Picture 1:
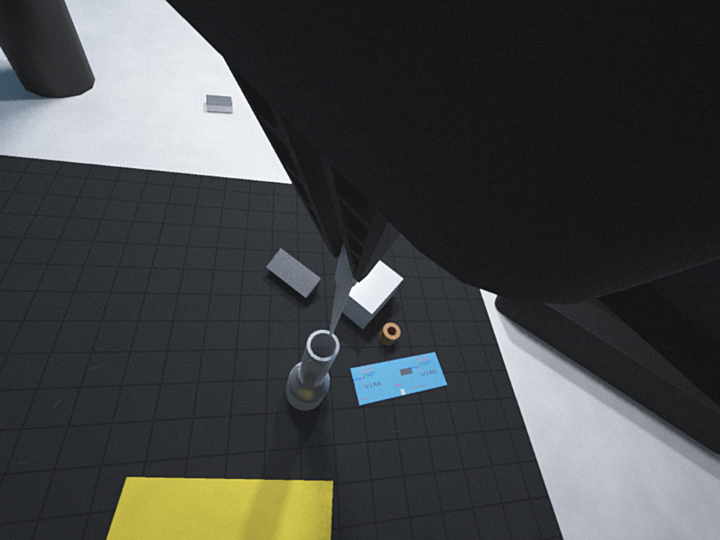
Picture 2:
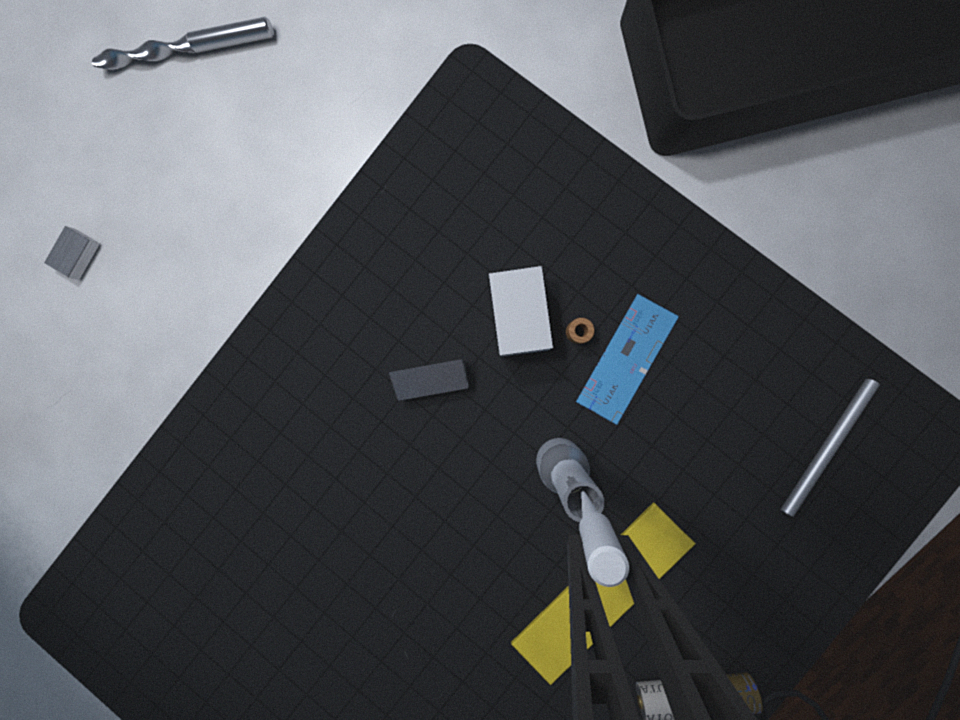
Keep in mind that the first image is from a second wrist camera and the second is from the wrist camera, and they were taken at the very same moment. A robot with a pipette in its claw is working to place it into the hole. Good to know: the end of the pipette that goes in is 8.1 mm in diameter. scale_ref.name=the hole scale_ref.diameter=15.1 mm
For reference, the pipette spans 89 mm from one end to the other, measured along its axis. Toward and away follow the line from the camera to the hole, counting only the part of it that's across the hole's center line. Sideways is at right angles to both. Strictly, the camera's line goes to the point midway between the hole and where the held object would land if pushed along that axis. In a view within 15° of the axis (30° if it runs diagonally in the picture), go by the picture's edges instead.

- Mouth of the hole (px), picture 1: (323, 345)
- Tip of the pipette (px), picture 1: (330, 335)
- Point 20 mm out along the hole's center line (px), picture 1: (328, 331)
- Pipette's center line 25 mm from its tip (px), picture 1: (336, 312)
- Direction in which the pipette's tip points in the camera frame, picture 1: [-0.20, 0.62, 0.76]
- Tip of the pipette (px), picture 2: (583, 493)
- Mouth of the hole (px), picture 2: (583, 502)
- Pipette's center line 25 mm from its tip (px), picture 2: (588, 507)
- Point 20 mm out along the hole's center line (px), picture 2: (591, 515)
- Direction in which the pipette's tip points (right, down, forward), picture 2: [0.14, 0.06, 0.99]
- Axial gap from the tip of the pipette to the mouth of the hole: 5 mm
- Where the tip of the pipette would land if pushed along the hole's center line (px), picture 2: (581, 490)
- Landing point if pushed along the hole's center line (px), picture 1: (329, 338)

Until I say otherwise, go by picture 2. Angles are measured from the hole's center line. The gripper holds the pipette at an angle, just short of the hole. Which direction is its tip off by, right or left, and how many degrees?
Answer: Right, 3.1 degrees

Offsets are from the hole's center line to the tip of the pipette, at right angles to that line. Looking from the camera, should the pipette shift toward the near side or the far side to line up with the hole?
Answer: Far side

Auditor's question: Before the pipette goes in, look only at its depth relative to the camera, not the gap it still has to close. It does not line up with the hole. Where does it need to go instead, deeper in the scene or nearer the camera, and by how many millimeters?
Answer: Deeper in the scene, 5 mm

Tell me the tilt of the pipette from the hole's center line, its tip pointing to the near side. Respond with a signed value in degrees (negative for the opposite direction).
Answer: -4.5

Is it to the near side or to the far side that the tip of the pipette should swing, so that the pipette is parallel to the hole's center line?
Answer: Near side
